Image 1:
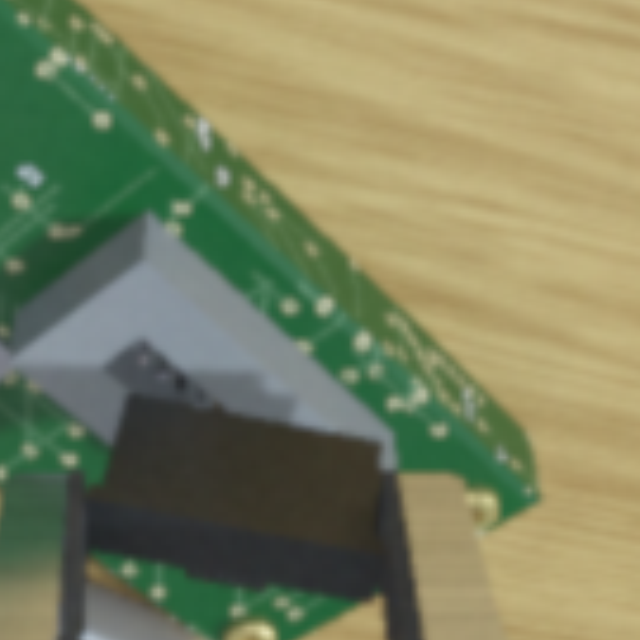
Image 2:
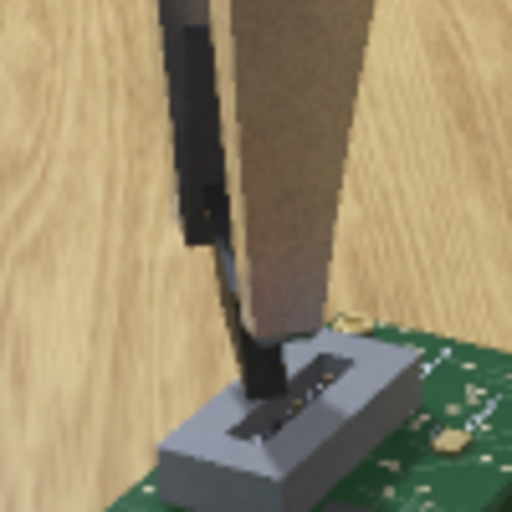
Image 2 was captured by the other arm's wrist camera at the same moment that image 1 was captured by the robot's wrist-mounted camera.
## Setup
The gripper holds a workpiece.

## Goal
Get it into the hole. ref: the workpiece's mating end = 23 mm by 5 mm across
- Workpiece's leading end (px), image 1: [251, 436]
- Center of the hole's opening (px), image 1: [208, 425]
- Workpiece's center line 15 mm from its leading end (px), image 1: [233, 544]
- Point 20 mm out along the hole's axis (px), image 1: [202, 583]
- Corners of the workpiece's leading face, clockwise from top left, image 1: [126, 389], [384, 439], [372, 483], [120, 434]
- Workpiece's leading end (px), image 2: [253, 346]
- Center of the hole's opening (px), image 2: [293, 397]
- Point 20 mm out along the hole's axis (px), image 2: [289, 246]
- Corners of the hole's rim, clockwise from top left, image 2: [223, 435], [321, 352], [359, 361], [262, 445]
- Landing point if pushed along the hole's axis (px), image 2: [254, 387]
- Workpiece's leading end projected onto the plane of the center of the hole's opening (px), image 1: [251, 395]

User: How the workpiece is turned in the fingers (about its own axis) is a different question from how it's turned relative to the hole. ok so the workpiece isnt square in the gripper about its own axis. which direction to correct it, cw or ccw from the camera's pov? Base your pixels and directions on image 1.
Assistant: ccw

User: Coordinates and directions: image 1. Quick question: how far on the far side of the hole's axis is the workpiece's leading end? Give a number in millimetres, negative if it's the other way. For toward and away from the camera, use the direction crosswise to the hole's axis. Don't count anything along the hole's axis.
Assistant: -4

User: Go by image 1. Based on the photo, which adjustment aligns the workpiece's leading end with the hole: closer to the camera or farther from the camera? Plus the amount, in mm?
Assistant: Farther, 4 mm

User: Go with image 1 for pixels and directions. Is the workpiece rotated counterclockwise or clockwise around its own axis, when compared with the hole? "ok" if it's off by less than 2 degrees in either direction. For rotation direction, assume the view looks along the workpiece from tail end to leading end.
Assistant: Counterclockwise

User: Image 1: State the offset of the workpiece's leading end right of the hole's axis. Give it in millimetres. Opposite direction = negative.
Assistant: +4

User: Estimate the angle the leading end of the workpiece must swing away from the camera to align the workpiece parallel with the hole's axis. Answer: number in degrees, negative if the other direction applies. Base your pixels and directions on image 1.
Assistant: -6

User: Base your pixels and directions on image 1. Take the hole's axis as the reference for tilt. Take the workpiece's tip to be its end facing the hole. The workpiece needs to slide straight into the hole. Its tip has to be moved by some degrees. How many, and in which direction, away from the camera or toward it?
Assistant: 6 degrees, toward the camera.

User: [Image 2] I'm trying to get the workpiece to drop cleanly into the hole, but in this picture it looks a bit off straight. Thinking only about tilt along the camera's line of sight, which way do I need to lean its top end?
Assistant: Away from the camera
